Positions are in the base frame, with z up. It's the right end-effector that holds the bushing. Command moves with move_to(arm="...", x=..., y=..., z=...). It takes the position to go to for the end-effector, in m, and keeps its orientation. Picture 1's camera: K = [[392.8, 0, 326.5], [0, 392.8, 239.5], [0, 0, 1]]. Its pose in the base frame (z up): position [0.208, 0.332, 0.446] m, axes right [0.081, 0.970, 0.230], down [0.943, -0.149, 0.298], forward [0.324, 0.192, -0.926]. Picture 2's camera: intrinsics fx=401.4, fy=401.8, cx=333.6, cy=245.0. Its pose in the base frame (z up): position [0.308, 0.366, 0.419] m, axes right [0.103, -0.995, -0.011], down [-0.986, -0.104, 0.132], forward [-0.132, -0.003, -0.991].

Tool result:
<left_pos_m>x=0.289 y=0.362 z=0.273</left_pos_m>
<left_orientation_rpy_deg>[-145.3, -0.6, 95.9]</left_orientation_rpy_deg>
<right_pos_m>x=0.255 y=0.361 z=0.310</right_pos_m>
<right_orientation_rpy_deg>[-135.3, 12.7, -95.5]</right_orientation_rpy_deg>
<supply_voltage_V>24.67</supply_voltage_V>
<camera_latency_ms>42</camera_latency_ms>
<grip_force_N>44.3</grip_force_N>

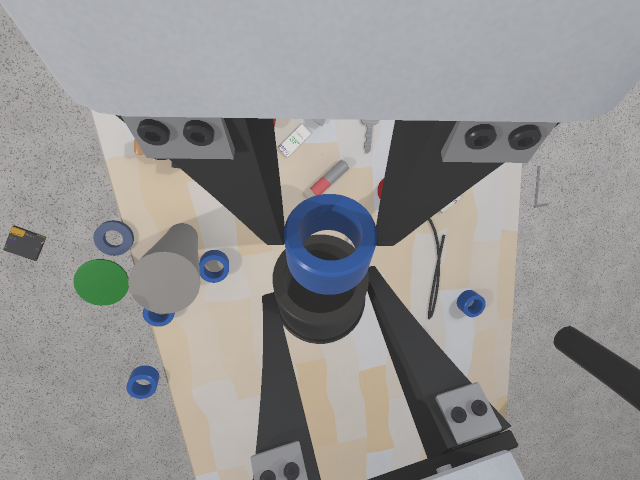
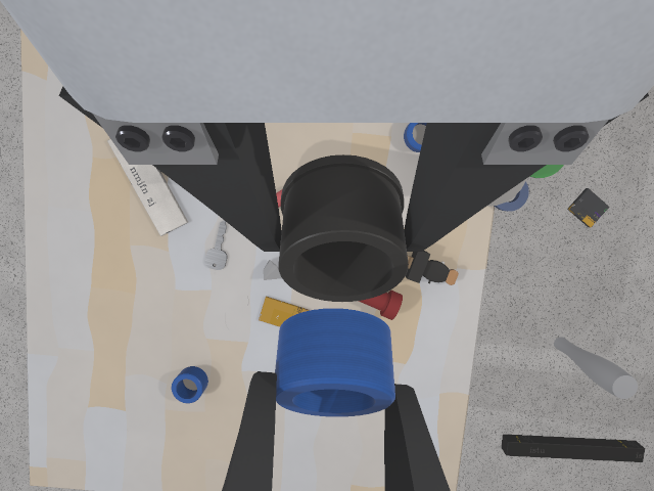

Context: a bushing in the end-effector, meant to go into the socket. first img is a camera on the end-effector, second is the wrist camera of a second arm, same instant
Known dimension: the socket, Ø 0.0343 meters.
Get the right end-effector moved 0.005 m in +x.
move_to(arm="right", x=0.260, y=0.361, z=0.310)
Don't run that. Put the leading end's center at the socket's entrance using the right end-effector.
move_to(arm="right", x=0.271, y=0.360, z=0.293)
